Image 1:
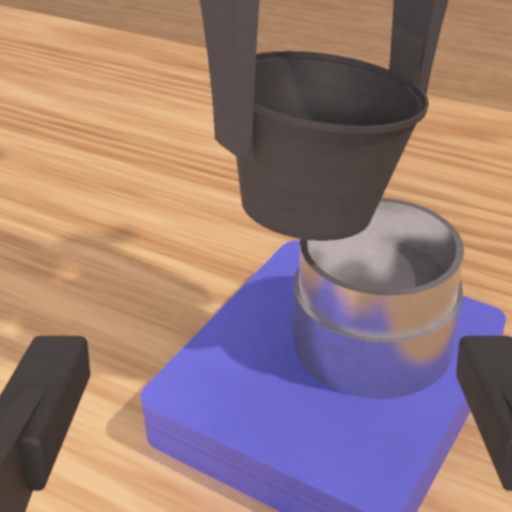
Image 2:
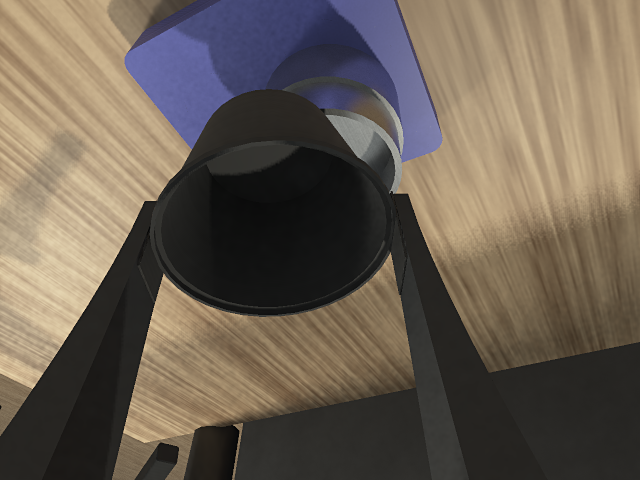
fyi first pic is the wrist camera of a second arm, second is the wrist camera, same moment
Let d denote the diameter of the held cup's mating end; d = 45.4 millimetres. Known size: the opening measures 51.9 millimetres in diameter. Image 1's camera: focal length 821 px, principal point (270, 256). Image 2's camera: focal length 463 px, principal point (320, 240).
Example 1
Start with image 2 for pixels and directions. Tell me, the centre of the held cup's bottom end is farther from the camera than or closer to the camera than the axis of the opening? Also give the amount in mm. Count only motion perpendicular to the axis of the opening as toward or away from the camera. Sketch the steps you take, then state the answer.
Image 2: leading end at (269, 151), opening at (327, 174)
Image 1: leading end at (306, 207), opening at (381, 242)
Let g be the gap along the axis, d the offset away from image 2's camera, and s the offset to the right in image 2
s ≈ -21.4 mm
In image 2 it looks -6.7 mm out along the axis: 0.62 g + 0.78 d + 0.08 s = -6.7
In image 1 it looks 10.2 mm out along the axis: 0.8 g - 0.49 d + 0.34 s = 10.2
Solving: g = 12.1 mm, d = -16.0 mm
Final answer: 16.0 mm closer
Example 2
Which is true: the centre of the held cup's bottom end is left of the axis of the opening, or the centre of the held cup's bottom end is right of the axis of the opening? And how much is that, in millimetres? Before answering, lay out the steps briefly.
Leading end at (269, 151), opening at (327, 174)
Gap along the axis ≈ 11.9 mm
Pushed straight in, it lands at (273, 132)
Its miss has a component of 57.9 px left
Scale that way ≈ 2.71 px/mm
Offset = 57.9 / 2.71 = 21.4 mm
Final answer: 21.4 mm left
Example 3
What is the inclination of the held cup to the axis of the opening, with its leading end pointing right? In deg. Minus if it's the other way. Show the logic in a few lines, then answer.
Leading end at (269, 151)
30 mm back along its center line: (274, 210)
If it were straight, that would be at (257, 212)
The difference has a component of 16.8 px right
At about 3.42 px/mm, that's 16.8 / 3.42 = 4.9 mm
Its tail end leans asin(4.9 / 30) = 9° that way, so its leading end points left
Final answer: -9
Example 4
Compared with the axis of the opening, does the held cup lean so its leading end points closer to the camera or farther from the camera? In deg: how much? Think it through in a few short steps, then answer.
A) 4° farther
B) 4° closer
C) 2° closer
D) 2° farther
If it were straight, the held cup would be seen about 36° from end-on
It's seen about 34° from end-on
Its tail end leans 36 - 34 = 2° closer to the camera, so its leading end points farther from the camera
Final answer: D
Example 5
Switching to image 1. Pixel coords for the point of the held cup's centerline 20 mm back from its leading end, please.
(314, 154)
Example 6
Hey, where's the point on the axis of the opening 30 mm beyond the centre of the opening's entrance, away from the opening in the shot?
(387, 169)
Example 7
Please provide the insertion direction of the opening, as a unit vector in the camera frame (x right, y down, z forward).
[0.01, 0.79, 0.61]
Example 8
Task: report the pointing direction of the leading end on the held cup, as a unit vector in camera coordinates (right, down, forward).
[-0.12, 0.85, 0.52]
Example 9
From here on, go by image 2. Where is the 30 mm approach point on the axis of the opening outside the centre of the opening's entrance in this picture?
(324, 229)
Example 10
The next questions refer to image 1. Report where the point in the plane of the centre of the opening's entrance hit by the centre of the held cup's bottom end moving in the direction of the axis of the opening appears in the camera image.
(305, 234)
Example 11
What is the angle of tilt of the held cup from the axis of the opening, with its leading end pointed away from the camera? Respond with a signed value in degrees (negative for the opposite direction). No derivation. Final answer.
-7
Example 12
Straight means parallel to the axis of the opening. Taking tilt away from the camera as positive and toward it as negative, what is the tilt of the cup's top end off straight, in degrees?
+7°
